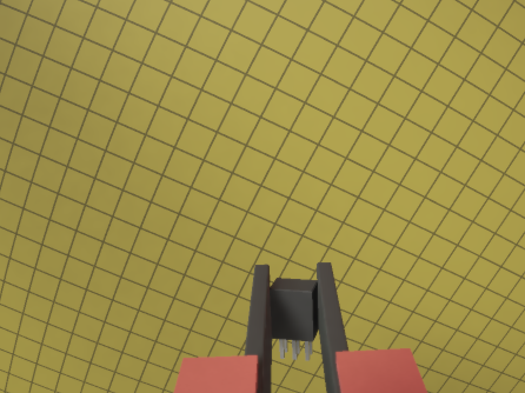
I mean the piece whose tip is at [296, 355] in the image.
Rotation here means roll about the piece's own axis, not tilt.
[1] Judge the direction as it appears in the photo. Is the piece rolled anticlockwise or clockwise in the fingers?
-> clockwise
